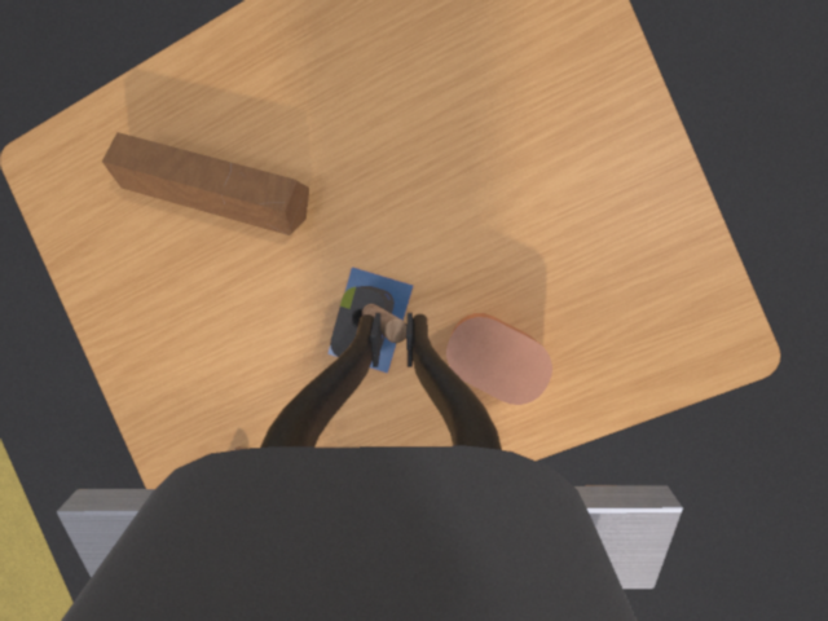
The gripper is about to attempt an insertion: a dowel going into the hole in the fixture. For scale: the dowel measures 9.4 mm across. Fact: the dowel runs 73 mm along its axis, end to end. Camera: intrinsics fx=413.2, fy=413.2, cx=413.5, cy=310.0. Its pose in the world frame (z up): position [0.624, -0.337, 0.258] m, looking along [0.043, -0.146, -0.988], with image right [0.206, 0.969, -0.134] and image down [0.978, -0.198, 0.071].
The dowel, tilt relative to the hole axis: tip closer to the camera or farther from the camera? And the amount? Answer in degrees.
farther, 20°
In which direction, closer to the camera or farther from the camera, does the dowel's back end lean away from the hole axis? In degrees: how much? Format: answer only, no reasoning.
closer, 20°
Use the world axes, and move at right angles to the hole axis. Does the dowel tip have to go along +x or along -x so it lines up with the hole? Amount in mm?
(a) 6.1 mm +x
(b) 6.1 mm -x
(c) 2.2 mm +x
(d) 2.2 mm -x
c
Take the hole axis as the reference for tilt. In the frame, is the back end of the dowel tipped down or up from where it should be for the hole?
down
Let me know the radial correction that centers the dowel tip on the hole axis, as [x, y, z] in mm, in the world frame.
[2.2, -7.7, 0.0]
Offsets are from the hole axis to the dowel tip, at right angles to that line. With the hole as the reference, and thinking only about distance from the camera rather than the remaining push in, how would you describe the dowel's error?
Closer to the camera than the target
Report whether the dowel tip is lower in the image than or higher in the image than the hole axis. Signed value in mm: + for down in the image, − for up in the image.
-1.3
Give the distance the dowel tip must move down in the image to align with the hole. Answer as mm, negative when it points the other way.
1.3
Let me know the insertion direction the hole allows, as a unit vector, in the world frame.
[0.00, 0.00, -1.00]
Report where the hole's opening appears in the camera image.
(359, 318)
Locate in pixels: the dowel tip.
(371, 312)
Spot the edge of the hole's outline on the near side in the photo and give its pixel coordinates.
(368, 315)
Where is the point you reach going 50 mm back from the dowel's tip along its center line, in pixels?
(386, 323)
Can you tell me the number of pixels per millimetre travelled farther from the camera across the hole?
1.7
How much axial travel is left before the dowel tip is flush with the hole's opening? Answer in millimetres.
Can't tell exactly from this far: roughly 0 to 12 mm. A closer look would help.
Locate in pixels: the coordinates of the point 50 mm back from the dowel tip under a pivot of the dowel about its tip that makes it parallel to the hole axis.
(343, 321)
